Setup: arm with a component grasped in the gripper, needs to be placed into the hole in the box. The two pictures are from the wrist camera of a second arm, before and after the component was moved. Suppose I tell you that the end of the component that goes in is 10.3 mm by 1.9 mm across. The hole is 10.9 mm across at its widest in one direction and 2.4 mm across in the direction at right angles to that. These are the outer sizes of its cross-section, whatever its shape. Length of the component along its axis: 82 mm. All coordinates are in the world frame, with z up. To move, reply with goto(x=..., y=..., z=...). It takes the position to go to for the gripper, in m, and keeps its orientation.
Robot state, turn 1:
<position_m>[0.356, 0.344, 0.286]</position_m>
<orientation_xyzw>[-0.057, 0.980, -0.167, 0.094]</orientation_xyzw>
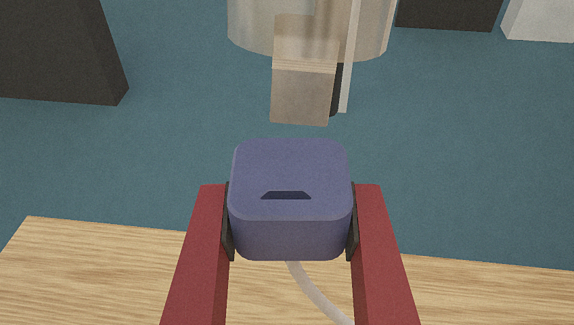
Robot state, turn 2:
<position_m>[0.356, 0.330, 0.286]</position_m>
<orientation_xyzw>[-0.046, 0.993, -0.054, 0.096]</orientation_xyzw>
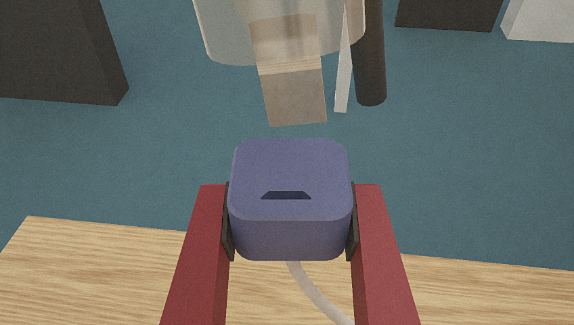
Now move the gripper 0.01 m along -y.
goto(x=0.356, y=0.320, z=0.286)
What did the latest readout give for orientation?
[-0.046, 0.993, -0.054, 0.096]
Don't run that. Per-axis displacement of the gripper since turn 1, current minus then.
[0.000, -0.014, 0.000]
